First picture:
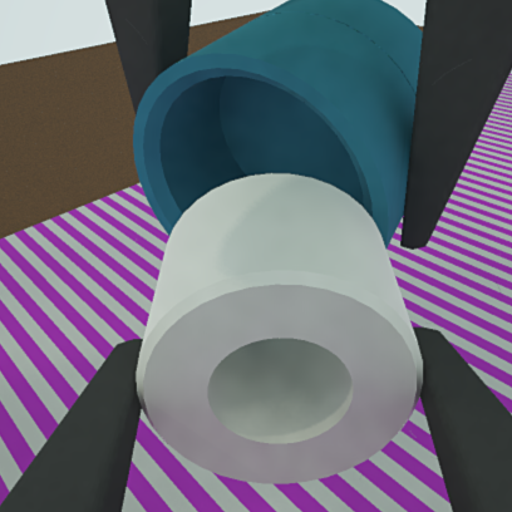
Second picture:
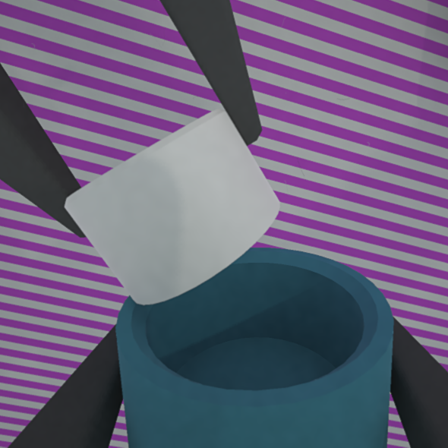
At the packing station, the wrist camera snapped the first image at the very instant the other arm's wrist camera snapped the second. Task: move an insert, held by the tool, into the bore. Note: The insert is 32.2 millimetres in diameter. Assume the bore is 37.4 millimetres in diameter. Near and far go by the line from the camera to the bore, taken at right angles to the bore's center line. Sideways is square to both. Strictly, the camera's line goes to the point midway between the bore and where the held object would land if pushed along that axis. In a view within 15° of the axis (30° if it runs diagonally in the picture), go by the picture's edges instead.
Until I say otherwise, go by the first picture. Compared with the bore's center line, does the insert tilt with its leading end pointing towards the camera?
No
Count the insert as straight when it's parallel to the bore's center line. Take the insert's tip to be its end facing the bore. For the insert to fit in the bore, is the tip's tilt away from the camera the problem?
Yes
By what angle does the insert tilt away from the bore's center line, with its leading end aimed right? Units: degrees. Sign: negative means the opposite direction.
-22.3
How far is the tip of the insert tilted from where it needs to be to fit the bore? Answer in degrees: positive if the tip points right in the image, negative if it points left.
-22.3°
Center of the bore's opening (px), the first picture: (247, 190)
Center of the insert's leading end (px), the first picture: (275, 270)
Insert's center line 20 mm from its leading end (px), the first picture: (280, 389)
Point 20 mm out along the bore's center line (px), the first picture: (170, 270)
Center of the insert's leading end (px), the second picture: (206, 242)
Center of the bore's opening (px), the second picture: (253, 297)
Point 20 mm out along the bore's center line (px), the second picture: (250, 186)
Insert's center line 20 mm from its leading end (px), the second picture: (148, 154)
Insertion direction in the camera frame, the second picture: [0.03, 0.98, 0.18]
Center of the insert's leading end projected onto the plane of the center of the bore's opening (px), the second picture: (208, 280)
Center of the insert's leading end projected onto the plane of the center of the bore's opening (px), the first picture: (298, 238)
